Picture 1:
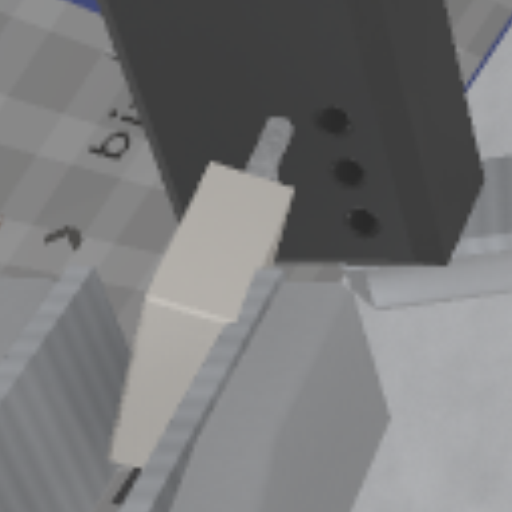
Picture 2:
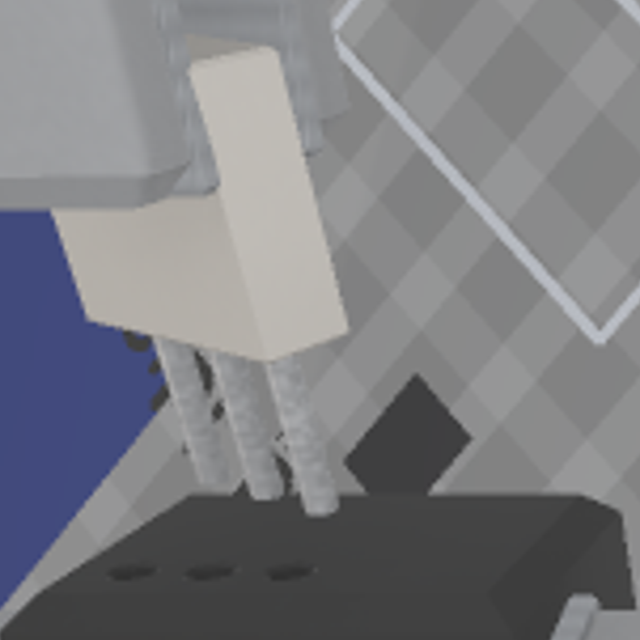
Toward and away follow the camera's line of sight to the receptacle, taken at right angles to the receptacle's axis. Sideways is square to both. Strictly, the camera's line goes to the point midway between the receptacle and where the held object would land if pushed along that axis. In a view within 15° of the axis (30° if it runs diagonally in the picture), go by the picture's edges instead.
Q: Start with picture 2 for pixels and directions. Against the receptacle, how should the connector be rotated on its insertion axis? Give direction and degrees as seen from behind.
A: Anticlockwise 26°
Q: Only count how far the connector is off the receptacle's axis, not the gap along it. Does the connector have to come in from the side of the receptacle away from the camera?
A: Yes
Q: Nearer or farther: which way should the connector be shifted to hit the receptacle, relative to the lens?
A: Nearer
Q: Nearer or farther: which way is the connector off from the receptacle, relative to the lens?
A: Farther
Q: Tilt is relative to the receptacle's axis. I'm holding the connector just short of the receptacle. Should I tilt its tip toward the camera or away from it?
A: Toward the camera.
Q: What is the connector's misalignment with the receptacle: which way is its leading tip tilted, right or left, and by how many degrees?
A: Right, 2 degrees
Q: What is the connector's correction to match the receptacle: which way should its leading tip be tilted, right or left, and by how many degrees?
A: Left, 2 degrees
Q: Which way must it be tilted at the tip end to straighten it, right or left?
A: left
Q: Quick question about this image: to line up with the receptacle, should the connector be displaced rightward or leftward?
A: It should be displaced leftward.
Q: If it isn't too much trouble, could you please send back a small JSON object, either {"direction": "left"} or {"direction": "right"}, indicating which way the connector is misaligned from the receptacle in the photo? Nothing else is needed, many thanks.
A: {"direction": "right"}
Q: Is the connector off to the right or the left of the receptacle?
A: It's off to the right.
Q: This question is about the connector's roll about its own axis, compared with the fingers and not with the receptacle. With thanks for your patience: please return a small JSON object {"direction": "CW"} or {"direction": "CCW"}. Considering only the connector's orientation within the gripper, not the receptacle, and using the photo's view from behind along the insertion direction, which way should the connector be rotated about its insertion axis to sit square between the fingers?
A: {"direction": "CCW"}
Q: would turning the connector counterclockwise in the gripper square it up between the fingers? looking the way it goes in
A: yes
